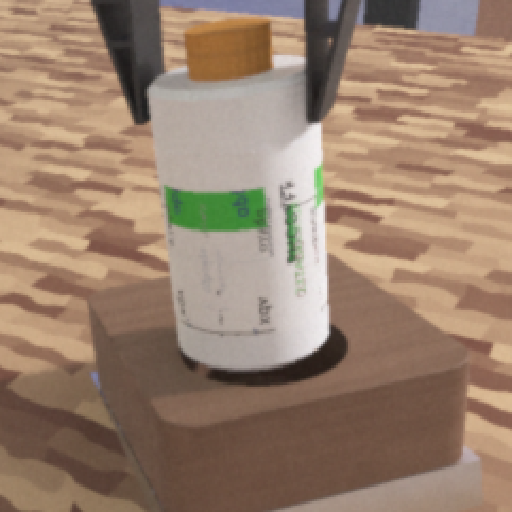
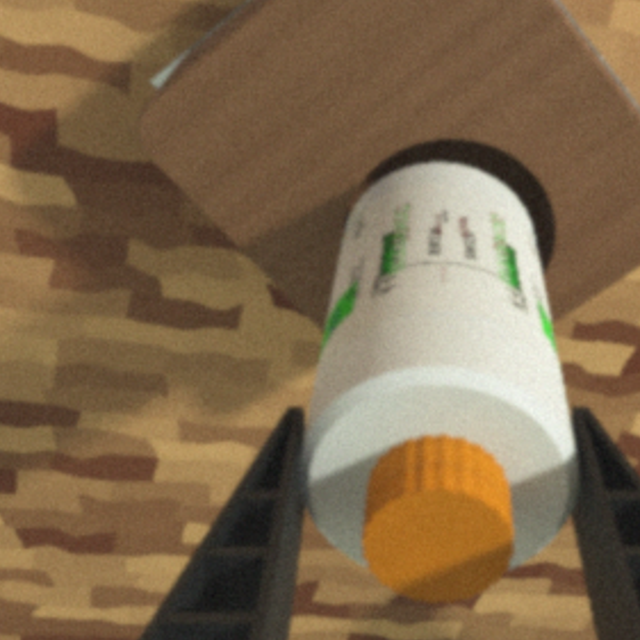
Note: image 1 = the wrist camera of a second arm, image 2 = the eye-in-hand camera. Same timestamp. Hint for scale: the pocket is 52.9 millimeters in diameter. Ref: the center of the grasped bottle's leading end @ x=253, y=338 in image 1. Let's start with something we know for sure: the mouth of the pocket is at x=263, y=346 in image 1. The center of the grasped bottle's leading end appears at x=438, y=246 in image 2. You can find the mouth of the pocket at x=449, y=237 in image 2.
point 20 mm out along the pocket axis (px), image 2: x=453, y=278
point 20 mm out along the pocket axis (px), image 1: x=260, y=287
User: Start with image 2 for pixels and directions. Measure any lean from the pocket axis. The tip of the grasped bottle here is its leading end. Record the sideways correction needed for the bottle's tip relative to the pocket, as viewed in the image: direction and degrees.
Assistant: Left, 2°
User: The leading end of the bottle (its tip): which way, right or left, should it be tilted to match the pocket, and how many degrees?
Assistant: Left, 2°
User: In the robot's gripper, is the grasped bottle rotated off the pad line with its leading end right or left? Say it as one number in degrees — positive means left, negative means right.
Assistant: -2
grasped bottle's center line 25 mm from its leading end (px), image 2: x=438, y=301
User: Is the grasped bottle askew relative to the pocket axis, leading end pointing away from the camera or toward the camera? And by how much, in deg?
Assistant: 1 degree toward
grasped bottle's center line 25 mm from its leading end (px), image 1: x=247, y=264
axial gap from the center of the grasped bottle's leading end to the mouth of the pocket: 2.8 mm
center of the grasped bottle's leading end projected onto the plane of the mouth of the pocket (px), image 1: x=253, y=346
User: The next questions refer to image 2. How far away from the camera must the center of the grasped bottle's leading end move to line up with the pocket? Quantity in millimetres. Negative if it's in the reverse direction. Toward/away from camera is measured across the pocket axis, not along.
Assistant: -0.7
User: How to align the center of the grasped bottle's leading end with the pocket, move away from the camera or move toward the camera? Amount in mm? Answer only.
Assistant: 0.7 mm toward
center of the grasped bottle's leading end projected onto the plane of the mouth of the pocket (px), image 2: x=438, y=240
